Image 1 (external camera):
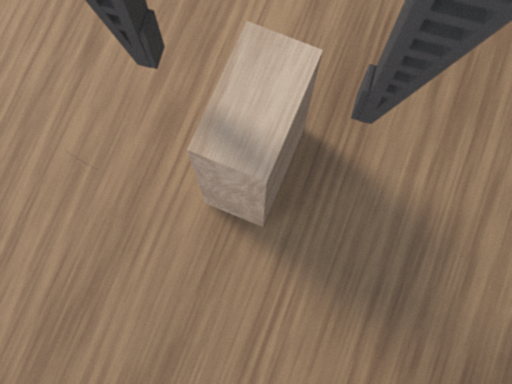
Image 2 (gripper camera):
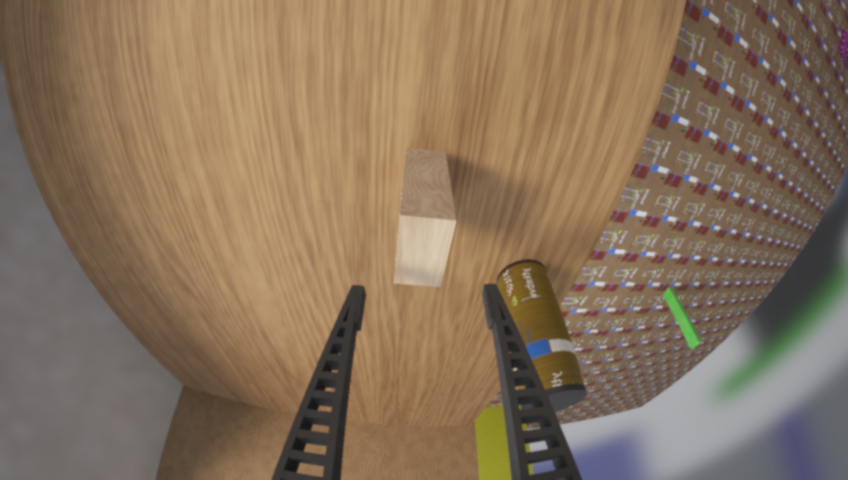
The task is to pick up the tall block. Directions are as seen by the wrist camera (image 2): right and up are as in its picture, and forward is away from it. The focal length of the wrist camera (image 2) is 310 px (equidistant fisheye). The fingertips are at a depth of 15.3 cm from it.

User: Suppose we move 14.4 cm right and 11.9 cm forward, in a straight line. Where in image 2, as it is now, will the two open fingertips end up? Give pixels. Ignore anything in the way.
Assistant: (547, 267) and (599, 264)

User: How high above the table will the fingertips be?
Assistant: 1.4 cm

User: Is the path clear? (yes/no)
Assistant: no

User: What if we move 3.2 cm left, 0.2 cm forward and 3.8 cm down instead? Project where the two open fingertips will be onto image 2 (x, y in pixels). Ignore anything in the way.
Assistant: (311, 355) and (418, 359)

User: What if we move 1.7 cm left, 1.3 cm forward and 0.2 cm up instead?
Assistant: (339, 281) and (447, 281)

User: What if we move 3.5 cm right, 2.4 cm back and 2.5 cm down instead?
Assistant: (437, 354) and (562, 345)

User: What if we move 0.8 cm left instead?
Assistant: (350, 289) and (467, 289)
